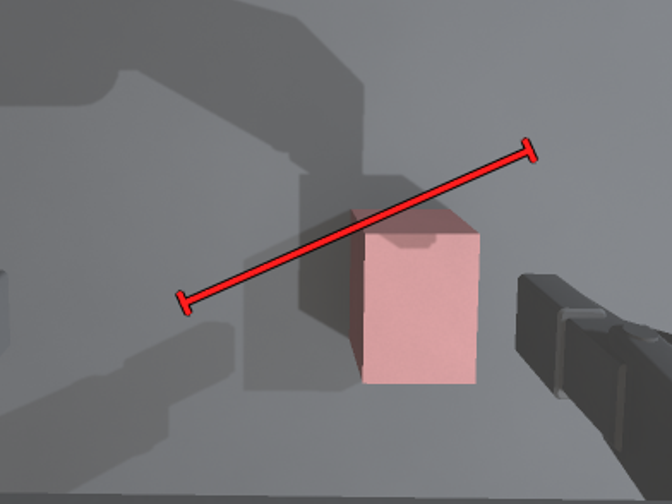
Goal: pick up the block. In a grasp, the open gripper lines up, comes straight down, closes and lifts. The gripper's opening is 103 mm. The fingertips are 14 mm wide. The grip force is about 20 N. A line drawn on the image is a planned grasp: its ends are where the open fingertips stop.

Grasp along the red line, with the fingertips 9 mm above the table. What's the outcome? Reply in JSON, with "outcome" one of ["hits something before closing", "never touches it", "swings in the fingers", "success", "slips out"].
{"outcome": "slips out"}
